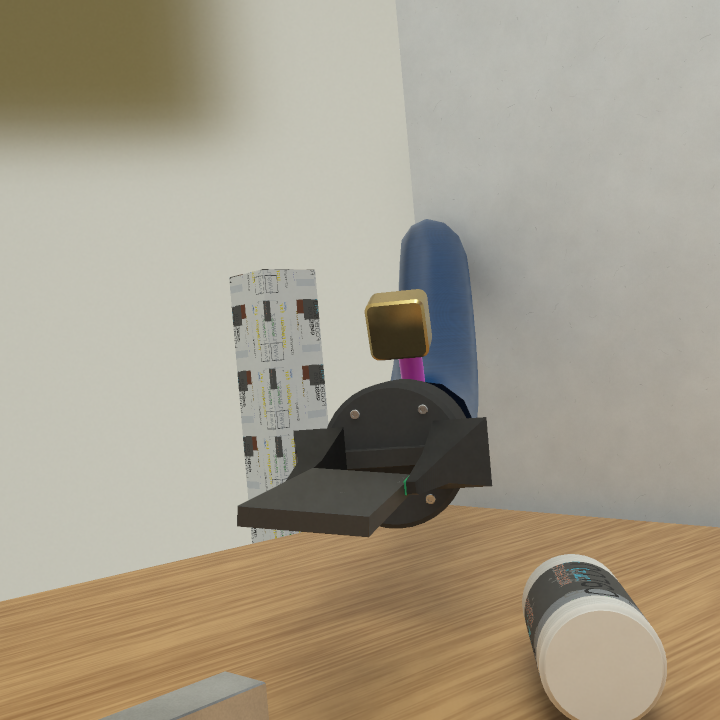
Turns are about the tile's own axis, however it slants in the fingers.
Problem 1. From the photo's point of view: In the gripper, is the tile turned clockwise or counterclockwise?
clockwise
